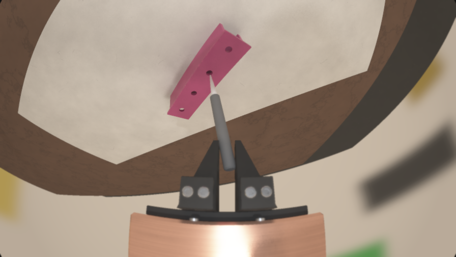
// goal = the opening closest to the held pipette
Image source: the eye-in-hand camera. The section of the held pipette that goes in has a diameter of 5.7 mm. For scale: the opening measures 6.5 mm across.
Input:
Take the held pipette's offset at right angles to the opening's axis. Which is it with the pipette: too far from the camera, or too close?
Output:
Too far from the camera, 1.9 mm.

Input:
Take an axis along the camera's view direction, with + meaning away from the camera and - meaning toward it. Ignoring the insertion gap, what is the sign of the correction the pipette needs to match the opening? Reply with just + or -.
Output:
-
